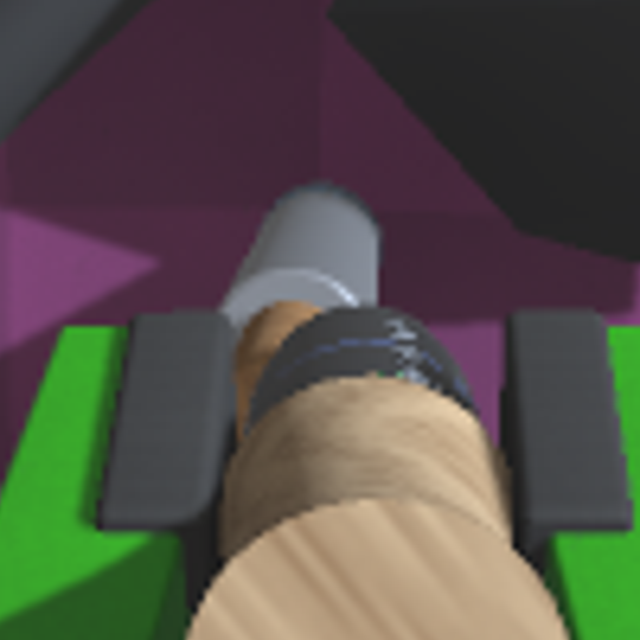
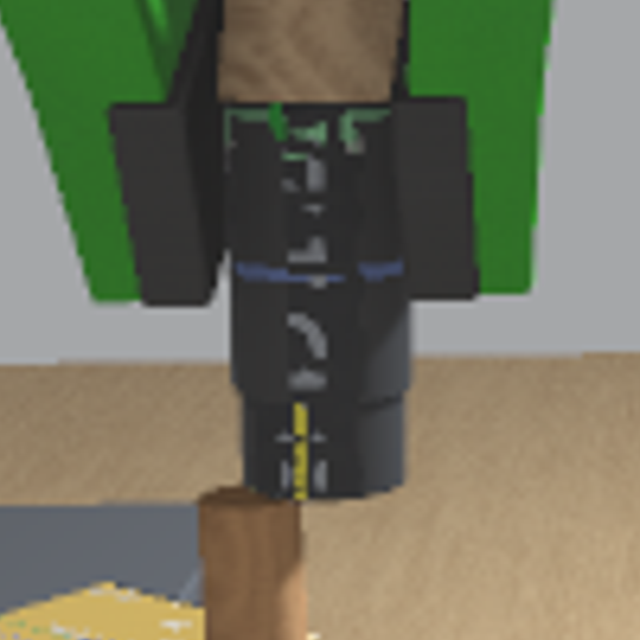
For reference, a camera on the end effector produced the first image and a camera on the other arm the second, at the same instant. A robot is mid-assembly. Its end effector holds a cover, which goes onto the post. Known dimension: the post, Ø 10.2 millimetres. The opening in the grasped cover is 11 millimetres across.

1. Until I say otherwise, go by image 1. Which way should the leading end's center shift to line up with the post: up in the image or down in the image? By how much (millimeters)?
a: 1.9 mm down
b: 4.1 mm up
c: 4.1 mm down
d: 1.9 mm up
a
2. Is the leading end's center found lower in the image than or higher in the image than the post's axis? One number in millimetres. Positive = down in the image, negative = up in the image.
-1.9
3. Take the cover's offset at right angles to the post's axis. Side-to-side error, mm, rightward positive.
7.4 mm
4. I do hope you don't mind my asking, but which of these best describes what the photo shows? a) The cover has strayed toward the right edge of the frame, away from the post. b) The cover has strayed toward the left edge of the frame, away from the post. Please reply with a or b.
a
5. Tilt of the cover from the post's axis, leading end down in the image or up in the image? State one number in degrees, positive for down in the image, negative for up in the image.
0
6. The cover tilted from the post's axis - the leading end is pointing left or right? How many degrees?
2° left
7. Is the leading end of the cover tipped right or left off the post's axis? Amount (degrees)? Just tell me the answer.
2° left
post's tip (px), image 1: (271, 421)
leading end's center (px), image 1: (360, 401)
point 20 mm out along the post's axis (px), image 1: (255, 480)
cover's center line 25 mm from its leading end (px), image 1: (365, 474)
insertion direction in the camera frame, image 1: [0.00, -0.20, 0.98]
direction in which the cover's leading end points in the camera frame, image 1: [-0.02, -0.20, 0.98]
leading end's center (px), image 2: (325, 481)
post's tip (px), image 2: (248, 496)
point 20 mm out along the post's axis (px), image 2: (237, 296)
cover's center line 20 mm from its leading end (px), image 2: (321, 283)
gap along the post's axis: 0.8 mm
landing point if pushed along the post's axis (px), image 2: (325, 489)
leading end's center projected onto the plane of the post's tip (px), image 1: (360, 399)
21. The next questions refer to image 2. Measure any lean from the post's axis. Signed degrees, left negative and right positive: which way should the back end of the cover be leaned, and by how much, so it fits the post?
-2°
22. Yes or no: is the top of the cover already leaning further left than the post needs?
no
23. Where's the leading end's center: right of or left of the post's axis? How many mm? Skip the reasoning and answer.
7.6 mm right
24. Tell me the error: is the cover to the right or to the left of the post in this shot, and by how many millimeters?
To the right, 7.6 millimeters
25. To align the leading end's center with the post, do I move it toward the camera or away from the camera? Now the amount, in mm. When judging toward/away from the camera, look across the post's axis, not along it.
0.7 mm toward
